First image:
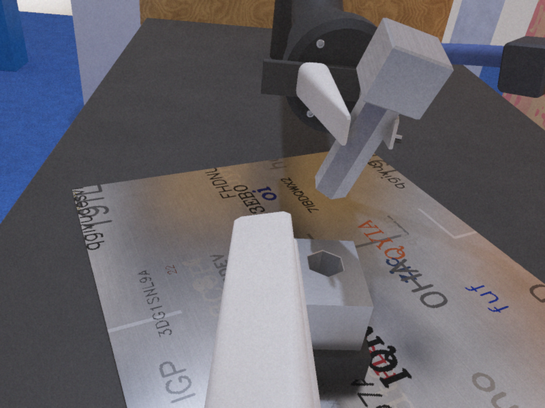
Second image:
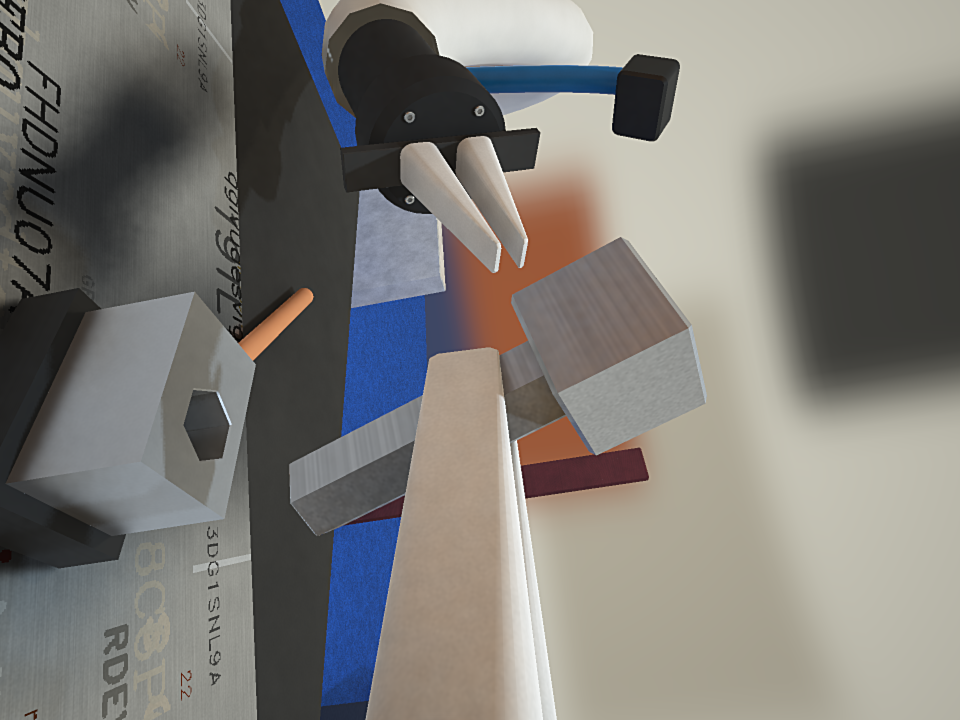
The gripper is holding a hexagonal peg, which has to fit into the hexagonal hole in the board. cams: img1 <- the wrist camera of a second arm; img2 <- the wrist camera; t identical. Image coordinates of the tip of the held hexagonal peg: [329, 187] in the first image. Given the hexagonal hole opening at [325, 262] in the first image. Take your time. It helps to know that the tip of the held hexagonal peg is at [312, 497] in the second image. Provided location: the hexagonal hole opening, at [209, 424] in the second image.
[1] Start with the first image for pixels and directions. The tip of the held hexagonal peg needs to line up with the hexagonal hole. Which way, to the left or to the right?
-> right
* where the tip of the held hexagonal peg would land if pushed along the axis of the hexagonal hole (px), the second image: [183, 517]
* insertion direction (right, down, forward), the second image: [-0.98, 0.17, 0.08]
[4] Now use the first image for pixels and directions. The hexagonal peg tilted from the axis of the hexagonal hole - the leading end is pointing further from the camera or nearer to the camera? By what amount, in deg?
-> further, 7.9 deg
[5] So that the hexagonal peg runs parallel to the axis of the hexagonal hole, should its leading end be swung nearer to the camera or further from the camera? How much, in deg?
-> nearer, 7.9 deg
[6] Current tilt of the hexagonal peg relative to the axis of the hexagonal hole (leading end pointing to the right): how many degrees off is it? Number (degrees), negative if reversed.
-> -16.2
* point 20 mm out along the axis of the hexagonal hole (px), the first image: [331, 232]
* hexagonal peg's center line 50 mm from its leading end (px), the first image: [374, 112]
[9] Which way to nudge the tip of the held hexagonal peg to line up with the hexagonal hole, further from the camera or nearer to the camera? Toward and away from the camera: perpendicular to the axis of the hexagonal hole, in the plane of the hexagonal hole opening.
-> nearer
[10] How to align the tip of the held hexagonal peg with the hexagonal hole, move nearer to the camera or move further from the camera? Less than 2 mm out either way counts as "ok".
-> nearer
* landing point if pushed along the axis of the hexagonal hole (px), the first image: [320, 233]
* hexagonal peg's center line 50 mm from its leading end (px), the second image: [507, 399]
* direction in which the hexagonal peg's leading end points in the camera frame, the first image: [-0.34, 0.67, 0.67]
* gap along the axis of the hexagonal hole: 31.0 mm
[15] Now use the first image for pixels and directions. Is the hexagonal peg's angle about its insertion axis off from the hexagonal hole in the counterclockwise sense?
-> No.
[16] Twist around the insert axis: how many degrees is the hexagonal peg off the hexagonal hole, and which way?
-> 1.7°, clockwise
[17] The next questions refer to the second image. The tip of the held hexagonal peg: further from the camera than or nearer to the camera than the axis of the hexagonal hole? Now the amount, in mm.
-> nearer, 13.8 mm
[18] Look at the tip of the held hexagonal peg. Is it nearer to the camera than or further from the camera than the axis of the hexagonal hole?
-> nearer
